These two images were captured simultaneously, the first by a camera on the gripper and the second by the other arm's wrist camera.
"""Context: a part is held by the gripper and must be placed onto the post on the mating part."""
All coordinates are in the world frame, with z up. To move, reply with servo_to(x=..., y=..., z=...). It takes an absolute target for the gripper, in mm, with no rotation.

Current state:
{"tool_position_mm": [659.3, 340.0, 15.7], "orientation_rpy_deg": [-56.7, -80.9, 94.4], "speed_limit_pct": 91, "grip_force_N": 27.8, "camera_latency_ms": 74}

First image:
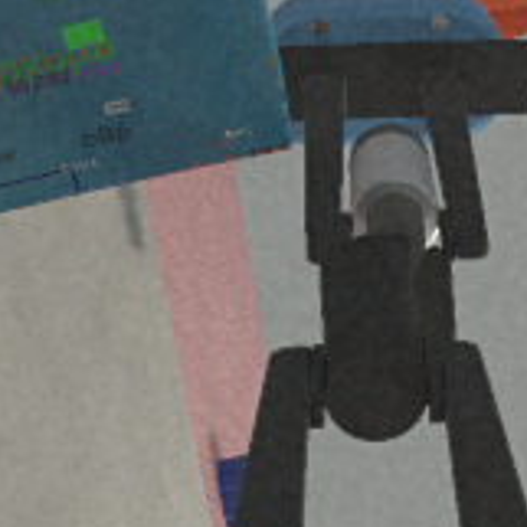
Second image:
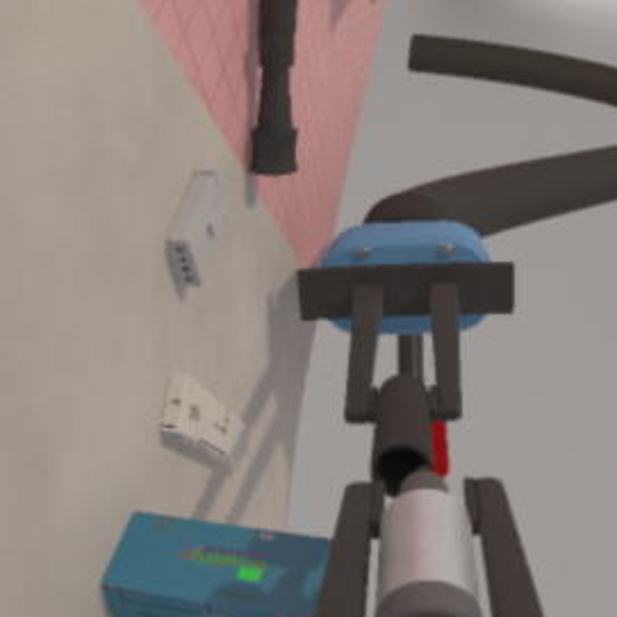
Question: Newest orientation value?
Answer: [-56.7, -80.9, 94.4]
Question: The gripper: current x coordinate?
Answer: 659.3 mm
